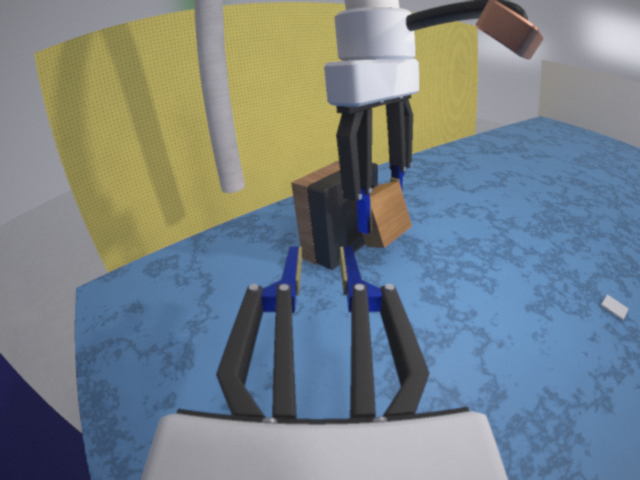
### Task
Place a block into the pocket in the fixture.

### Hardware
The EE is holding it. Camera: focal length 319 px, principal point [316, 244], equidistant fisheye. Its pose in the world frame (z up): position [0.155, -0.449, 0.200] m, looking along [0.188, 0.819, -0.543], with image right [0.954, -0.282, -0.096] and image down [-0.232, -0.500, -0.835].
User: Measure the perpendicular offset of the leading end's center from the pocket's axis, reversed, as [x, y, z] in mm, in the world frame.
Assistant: [0.1, 0.1, -5.7]

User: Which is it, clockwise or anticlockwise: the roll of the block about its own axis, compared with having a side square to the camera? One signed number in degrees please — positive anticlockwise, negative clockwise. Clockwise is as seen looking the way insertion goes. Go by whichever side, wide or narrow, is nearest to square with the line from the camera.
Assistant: 20
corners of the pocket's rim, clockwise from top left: [344, 202], [373, 184], [374, 226], [347, 246]
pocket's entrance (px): [360, 215]
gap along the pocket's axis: 17.0 mm
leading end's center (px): [374, 214]

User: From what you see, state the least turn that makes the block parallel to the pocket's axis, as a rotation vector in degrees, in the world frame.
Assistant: [18, 11, 5]

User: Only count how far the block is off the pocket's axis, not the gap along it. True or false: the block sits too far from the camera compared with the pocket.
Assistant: False

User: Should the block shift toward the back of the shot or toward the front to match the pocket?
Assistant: Toward the back
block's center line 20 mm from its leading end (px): [389, 213]
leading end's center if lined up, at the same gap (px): [374, 219]

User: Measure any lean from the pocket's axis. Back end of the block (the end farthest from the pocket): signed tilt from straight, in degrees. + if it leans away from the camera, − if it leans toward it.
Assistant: -16°

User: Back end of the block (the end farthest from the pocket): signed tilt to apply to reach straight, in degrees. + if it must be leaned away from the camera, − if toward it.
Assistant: 16°
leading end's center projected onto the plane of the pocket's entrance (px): [360, 210]

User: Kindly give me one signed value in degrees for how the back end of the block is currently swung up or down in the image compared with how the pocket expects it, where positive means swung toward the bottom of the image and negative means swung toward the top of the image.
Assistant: -15°

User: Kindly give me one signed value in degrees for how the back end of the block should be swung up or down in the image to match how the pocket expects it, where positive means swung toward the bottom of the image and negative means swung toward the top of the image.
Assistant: +15°
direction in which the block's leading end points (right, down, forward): [-0.60, -0.02, 0.80]
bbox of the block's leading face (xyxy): [350, 183, 394, 247]
